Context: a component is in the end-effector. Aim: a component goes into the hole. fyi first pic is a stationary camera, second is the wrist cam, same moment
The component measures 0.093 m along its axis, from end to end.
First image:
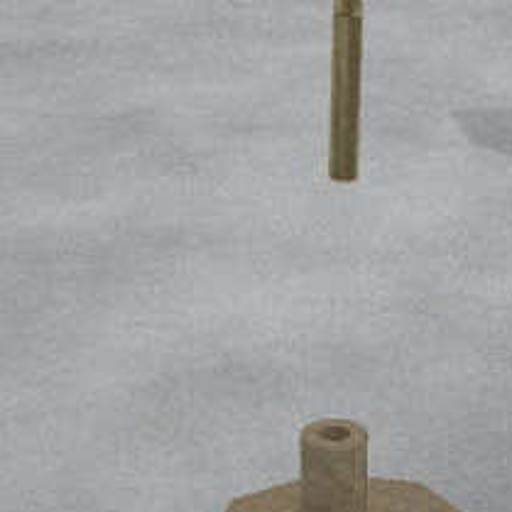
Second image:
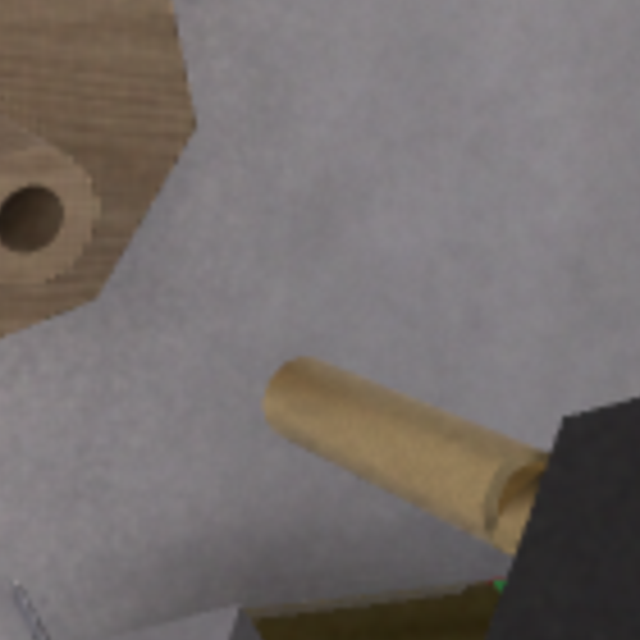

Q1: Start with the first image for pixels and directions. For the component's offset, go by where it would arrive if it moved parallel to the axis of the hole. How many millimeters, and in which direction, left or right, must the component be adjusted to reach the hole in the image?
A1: 1.8 mm, left
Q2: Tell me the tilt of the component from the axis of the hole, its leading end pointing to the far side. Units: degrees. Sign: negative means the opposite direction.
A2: -9
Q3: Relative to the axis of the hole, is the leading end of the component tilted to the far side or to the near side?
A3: Near side
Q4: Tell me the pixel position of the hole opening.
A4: (334, 433)
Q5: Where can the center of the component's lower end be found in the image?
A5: (343, 180)
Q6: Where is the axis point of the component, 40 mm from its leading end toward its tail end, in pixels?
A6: (347, 19)
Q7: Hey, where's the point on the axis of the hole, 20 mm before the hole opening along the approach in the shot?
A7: (334, 361)
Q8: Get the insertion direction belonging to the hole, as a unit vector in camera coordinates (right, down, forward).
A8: [-0.03, 0.96, 0.28]
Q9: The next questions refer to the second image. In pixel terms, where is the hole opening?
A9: (29, 219)
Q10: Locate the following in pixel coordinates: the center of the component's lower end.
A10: (298, 396)
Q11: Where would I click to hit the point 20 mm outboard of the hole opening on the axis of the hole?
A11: (89, 263)
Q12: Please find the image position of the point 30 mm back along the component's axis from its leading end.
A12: (454, 468)
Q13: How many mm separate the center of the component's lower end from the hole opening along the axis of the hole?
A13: 68.9 mm
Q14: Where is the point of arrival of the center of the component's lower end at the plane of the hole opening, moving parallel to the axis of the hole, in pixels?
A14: (42, 210)
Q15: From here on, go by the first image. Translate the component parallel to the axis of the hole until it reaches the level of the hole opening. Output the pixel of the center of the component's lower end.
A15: (341, 433)
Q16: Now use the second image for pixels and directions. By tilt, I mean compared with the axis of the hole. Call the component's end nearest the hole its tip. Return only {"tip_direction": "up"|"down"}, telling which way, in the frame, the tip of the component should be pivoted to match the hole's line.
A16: {"tip_direction": "up"}
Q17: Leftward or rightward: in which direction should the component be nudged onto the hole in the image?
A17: Leftward
